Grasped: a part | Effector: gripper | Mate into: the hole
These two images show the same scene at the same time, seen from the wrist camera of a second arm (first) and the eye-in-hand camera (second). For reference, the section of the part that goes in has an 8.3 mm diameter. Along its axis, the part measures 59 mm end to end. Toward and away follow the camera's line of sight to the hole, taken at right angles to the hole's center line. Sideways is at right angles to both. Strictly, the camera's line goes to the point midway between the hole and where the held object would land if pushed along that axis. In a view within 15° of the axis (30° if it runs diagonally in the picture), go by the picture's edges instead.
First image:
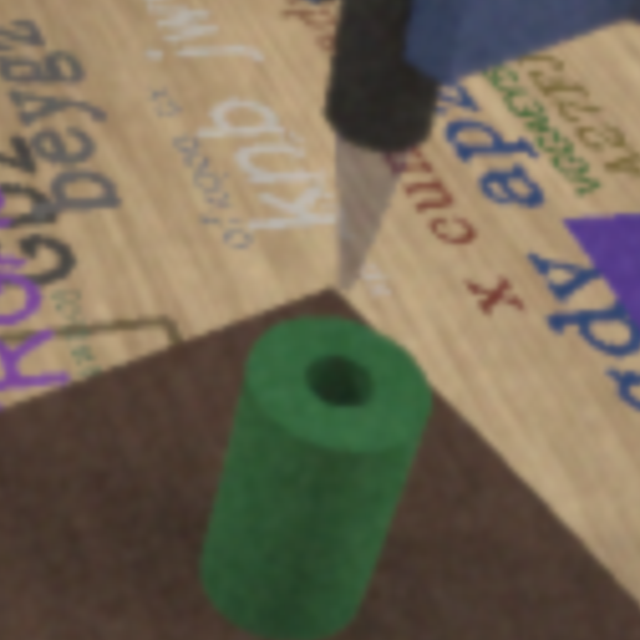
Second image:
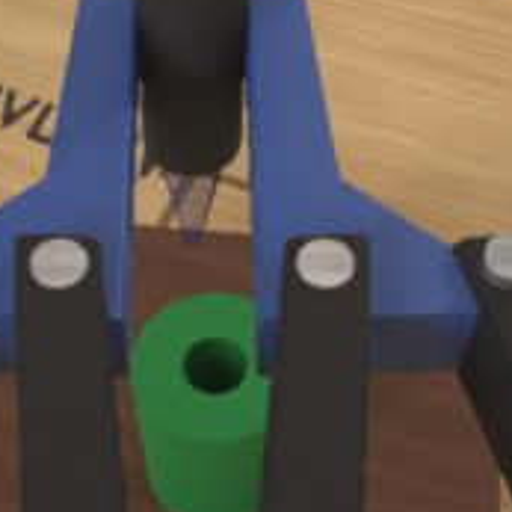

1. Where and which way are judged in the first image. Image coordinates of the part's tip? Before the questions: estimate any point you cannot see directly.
[345, 286]
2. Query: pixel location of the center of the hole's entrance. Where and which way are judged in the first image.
[340, 381]
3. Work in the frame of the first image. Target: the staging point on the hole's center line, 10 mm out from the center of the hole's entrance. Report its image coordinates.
[357, 317]
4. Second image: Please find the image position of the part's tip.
[192, 242]
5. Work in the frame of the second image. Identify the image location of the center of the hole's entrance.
[215, 365]
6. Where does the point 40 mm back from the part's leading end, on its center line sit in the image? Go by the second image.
[192, 21]
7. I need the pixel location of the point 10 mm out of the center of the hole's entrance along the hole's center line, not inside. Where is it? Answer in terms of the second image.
[213, 331]
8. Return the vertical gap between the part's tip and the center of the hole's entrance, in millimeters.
19.8 mm
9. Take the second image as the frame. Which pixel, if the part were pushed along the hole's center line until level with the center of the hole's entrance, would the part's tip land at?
[197, 317]
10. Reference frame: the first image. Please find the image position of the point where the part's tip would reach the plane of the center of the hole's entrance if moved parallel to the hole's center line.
[309, 417]
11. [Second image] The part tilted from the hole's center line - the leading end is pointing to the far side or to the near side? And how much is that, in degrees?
near side, 1 deg
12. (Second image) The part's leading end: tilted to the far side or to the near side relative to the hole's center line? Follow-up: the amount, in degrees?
near side, 1 deg
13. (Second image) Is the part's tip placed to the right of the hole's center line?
no
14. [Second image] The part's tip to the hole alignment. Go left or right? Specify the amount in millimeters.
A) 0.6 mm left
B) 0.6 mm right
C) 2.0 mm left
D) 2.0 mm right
D
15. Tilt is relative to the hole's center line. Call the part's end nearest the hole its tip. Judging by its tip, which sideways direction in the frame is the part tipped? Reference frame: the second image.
Left
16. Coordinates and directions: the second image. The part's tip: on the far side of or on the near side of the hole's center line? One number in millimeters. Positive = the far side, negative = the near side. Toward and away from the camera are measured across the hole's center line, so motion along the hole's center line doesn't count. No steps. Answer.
7.6
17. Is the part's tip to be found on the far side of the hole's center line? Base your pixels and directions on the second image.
yes
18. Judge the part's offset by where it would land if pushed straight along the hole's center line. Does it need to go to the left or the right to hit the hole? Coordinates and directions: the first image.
right
